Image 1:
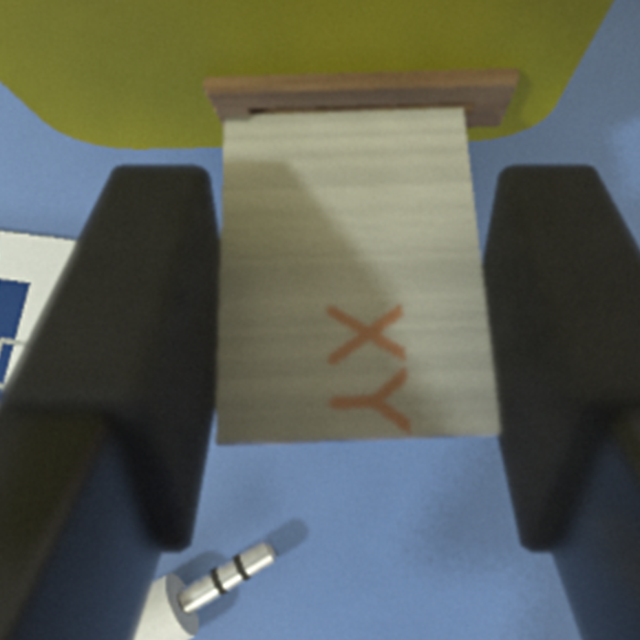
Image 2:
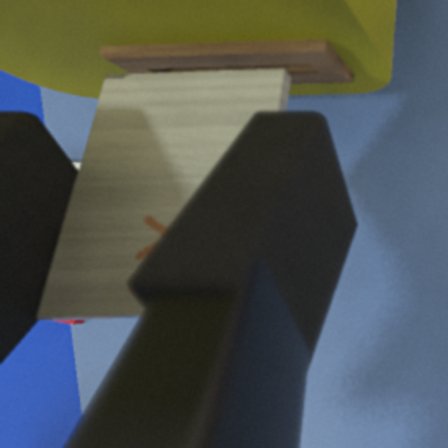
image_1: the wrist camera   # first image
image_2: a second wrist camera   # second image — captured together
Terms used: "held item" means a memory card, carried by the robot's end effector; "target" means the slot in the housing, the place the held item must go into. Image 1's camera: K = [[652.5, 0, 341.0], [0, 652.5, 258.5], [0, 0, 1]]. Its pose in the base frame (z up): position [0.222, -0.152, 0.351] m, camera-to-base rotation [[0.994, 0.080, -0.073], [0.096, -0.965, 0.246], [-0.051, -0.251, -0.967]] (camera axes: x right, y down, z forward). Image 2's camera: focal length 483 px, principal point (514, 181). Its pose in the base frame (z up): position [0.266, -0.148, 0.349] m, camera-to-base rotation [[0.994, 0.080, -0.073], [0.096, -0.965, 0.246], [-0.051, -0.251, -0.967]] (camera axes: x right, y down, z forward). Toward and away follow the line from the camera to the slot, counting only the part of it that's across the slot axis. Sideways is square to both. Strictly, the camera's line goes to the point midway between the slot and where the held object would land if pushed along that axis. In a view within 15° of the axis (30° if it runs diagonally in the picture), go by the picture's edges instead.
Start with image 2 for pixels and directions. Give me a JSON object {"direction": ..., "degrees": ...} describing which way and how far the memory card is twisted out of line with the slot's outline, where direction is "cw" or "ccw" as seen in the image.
{"direction": "cw", "degrees": 3}
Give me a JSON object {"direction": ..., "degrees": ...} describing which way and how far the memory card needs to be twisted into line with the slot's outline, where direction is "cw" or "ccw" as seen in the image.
{"direction": "ccw", "degrees": 3}
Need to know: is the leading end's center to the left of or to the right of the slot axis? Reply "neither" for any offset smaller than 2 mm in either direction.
Left
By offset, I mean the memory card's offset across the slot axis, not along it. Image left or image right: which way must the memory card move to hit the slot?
Image right
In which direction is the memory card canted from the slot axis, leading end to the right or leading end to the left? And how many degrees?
Right, 1°
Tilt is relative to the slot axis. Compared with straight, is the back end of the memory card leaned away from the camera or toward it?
Toward the camera
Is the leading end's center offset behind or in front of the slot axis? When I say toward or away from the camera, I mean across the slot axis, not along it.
In front
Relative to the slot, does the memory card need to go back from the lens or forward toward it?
Back from the lens, 2 mm.
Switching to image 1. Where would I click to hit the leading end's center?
(343, 116)
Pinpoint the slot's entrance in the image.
(360, 111)
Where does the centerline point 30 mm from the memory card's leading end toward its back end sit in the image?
(357, 417)
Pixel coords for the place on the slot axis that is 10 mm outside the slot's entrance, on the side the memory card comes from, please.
(361, 197)
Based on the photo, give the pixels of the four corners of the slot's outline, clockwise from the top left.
(246, 108), (475, 102), (472, 113), (251, 119)
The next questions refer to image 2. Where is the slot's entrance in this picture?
(233, 71)
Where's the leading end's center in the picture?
(200, 75)
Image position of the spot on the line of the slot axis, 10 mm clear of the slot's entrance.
(223, 135)
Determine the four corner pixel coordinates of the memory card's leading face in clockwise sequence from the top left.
(106, 73), (284, 67), (291, 76), (118, 82)
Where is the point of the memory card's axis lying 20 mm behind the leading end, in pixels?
(170, 215)
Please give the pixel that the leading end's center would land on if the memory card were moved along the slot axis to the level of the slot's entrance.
(203, 56)
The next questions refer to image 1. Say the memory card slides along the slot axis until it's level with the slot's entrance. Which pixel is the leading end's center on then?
(343, 92)
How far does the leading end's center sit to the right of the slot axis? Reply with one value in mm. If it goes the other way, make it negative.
-2
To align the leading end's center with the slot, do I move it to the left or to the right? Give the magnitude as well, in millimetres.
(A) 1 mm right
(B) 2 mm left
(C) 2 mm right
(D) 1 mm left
C
